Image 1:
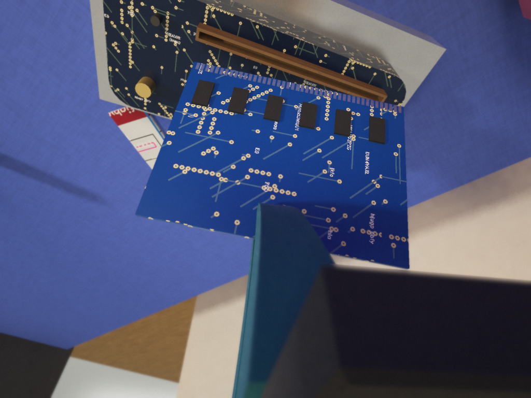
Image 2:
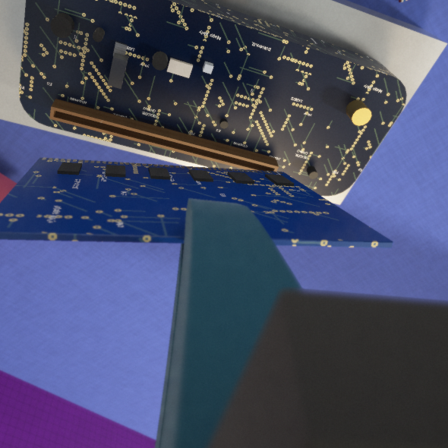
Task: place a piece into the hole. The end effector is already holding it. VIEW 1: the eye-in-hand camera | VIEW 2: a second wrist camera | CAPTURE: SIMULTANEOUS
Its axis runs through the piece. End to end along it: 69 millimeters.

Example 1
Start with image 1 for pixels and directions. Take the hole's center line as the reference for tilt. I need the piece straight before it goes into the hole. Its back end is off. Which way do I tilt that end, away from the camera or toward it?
Toward the camera.
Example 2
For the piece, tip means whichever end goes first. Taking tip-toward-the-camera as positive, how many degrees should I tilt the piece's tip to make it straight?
-18 degrees
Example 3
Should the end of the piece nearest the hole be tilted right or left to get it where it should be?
left
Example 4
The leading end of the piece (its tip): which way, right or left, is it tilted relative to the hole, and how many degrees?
Right, 12°
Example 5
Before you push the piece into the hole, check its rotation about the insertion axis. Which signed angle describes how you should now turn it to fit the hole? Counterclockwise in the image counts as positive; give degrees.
-10°
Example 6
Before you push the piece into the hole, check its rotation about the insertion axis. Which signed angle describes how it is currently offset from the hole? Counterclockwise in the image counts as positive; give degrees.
+10°
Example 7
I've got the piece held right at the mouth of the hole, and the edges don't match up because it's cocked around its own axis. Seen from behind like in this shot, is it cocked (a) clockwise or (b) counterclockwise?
b
